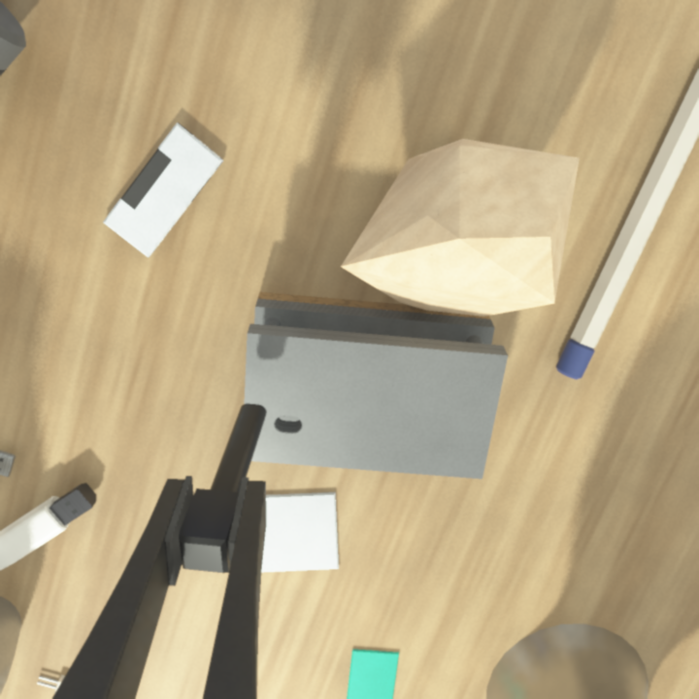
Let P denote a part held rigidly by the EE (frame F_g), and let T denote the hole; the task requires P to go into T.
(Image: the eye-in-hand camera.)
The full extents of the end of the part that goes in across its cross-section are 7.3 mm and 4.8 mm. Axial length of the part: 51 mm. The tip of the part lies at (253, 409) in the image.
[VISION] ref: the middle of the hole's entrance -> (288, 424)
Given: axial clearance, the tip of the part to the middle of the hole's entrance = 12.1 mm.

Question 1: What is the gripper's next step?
Swing the part's rear end 4.5° right and 9.3° to the near side, pivoting on its tip. Roll it 3.7° clockwise, as seen from its rear end. Shift the part 10.2 mm right and 10.1 mm to the far side. Then slide it straight in.
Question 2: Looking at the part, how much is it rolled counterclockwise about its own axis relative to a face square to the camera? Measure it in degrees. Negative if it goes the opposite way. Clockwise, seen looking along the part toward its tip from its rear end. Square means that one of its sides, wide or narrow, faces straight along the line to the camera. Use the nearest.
17.6
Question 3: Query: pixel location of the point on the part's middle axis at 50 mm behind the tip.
(203, 553)
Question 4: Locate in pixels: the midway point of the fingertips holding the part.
(218, 497)
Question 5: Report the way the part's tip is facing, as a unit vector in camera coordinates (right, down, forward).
[0.10, -0.54, 0.83]
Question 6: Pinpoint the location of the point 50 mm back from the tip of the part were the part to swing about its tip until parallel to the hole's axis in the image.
(226, 529)
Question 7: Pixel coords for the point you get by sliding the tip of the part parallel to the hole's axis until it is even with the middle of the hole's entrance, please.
(258, 388)
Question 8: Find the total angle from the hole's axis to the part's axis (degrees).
10.3°
